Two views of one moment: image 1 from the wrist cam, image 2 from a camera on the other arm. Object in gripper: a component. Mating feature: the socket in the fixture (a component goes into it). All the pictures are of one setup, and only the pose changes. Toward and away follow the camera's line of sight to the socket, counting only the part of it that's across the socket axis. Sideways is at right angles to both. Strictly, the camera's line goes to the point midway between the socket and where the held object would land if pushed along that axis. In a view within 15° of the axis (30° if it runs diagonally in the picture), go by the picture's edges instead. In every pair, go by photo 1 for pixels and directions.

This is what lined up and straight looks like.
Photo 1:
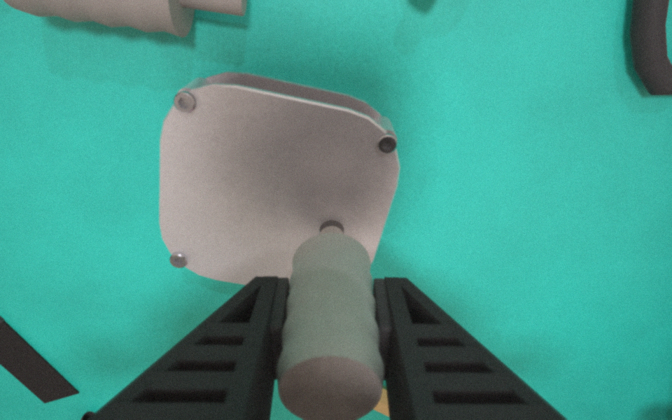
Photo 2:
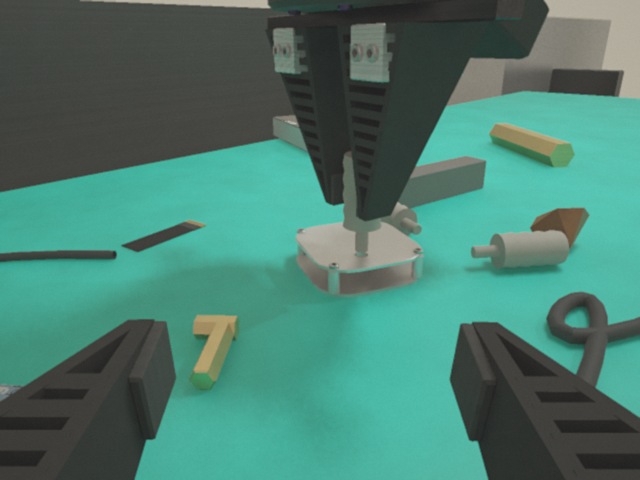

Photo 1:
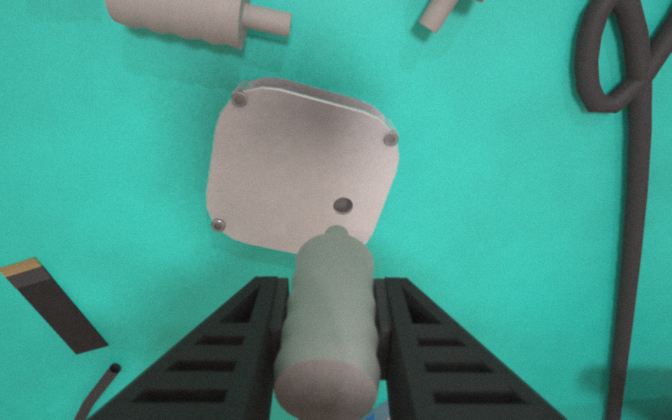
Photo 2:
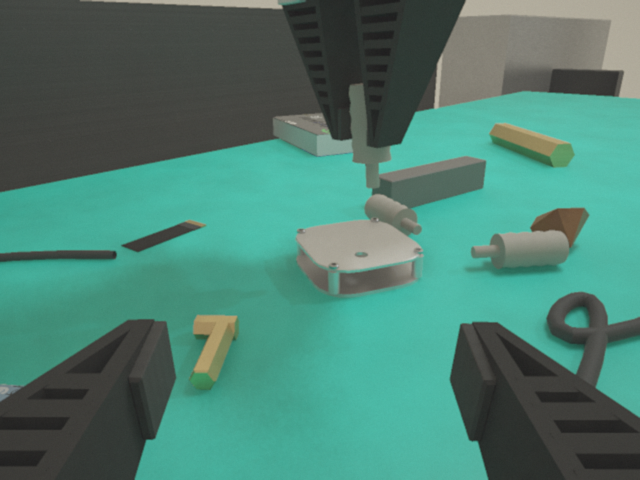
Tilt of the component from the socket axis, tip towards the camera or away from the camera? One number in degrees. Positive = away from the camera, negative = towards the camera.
-1
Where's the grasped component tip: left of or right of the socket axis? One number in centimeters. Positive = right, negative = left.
-0.24
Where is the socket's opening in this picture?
[343, 206]
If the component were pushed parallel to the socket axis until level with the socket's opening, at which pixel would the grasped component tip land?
[333, 182]

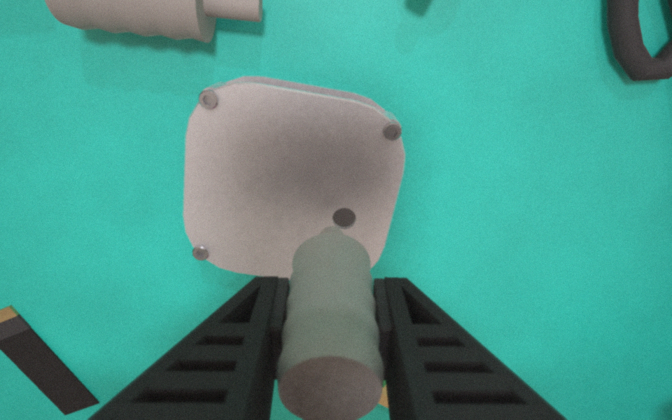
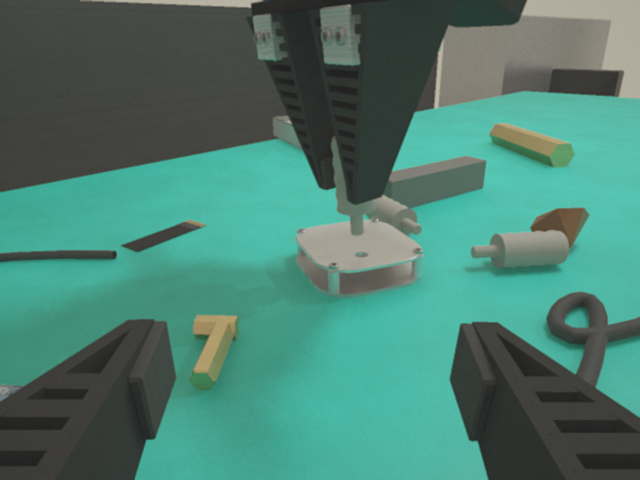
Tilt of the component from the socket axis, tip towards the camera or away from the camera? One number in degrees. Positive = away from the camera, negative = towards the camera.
-5
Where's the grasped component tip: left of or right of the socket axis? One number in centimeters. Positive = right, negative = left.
-0.33
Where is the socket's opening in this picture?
[344, 218]
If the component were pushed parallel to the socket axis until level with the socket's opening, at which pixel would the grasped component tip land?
[331, 219]

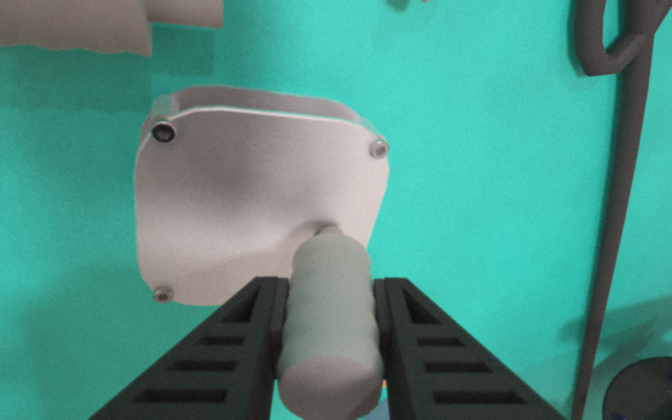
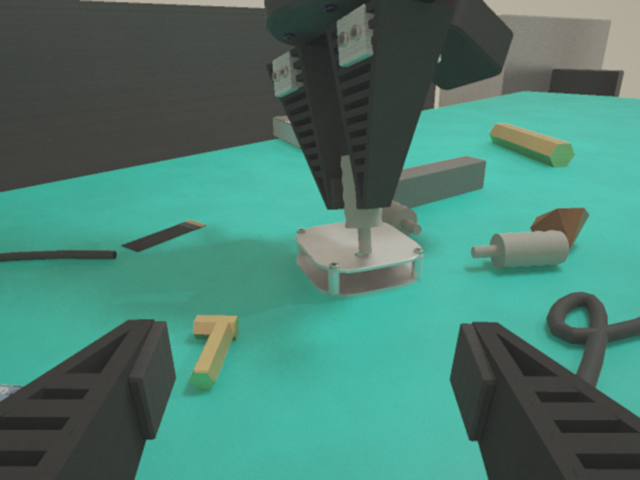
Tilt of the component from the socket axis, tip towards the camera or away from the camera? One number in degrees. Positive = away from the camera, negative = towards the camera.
+11
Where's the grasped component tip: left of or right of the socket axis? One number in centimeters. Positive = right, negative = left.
+0.18
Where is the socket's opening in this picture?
[324, 237]
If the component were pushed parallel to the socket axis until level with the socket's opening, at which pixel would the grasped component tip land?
[330, 233]

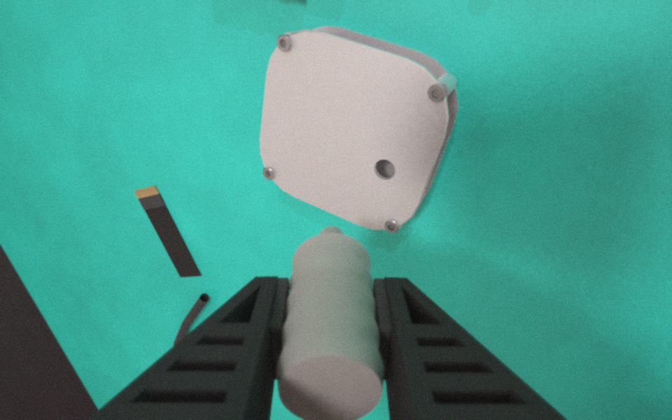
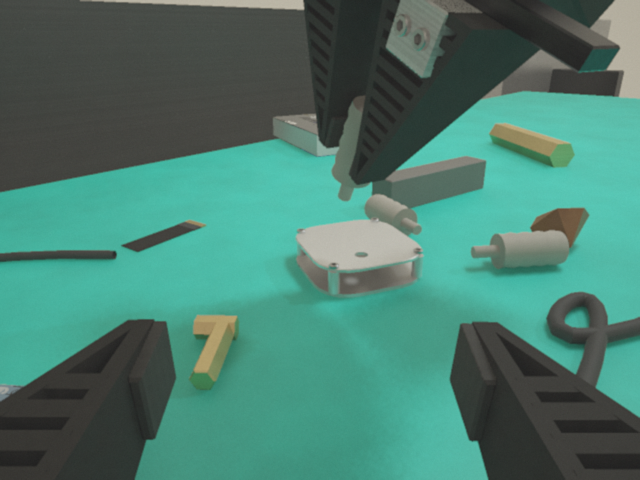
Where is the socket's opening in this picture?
[384, 169]
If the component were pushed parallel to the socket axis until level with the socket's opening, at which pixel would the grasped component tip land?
[371, 190]
